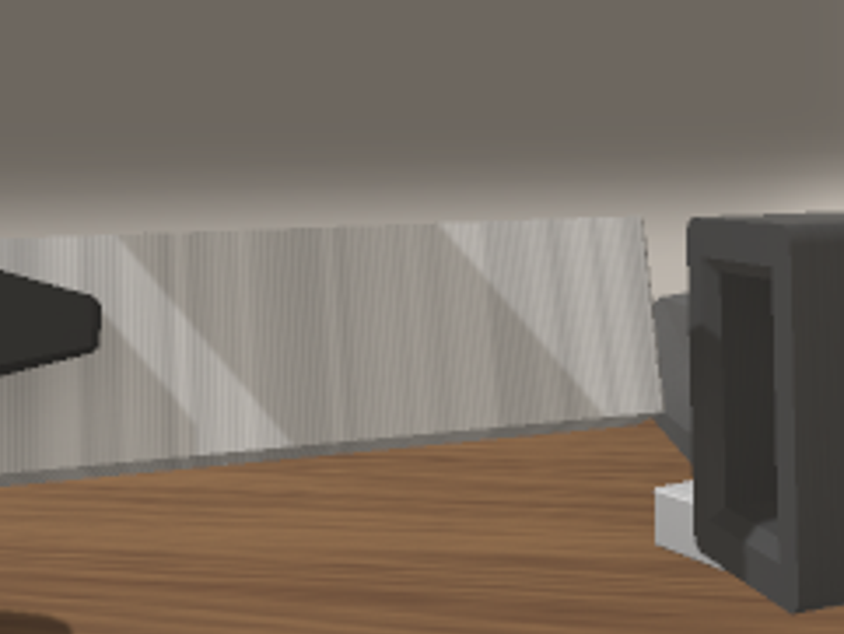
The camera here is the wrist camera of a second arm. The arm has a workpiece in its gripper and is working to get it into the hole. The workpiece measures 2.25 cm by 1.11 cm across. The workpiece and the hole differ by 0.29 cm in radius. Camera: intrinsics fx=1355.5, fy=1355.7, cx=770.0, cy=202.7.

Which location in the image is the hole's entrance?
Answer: (737, 401)

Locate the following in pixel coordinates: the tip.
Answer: (641, 321)

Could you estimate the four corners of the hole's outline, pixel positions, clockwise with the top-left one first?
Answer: (706, 271), (765, 281), (771, 543), (712, 509)

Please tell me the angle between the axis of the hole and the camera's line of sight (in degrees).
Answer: 67

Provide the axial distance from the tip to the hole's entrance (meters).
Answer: 0.0082

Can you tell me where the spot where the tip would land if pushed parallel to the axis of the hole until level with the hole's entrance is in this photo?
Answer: (707, 316)

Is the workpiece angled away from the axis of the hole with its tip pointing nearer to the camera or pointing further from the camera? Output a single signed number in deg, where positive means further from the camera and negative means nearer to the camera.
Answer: -2

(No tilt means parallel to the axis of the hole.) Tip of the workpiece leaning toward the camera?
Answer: Yes

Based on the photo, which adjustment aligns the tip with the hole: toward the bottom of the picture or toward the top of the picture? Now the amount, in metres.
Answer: 0.0100 m down

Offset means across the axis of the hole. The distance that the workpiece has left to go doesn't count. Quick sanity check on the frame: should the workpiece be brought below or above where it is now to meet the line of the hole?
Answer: Below

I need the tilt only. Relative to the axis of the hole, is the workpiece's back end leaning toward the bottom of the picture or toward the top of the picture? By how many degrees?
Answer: 0 degrees

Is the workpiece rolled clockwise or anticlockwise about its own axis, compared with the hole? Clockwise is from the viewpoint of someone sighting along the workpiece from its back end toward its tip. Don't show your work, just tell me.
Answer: Anticlockwise

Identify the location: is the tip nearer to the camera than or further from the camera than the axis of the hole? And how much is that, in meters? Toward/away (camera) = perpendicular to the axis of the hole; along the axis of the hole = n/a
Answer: 0.0072 m further

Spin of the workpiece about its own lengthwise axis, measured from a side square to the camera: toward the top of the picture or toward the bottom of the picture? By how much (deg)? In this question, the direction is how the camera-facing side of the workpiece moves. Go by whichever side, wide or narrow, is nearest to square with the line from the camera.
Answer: 11 degrees up
